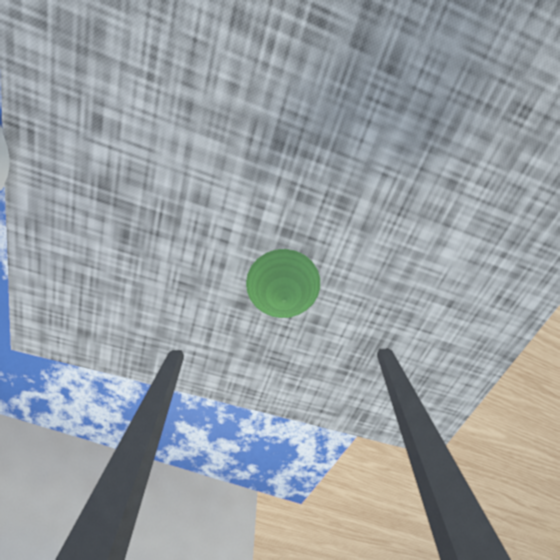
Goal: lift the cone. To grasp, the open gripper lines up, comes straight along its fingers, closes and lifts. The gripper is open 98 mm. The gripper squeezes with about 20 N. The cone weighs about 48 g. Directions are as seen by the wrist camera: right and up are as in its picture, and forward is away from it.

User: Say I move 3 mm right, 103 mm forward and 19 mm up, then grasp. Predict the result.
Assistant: It slips out of the fingers as they lift.

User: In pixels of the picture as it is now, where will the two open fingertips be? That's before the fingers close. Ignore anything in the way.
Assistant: (229, 299) and (338, 298)

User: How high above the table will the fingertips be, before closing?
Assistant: 22 mm

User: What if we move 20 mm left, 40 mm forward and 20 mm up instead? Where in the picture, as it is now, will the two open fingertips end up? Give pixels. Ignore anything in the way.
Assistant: (175, 305) and (324, 304)

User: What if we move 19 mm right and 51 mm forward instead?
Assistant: (236, 332) and (376, 331)

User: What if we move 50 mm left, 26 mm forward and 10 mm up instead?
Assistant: (116, 324) and (279, 323)

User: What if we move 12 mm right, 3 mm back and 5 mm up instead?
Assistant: (205, 344) and (404, 342)
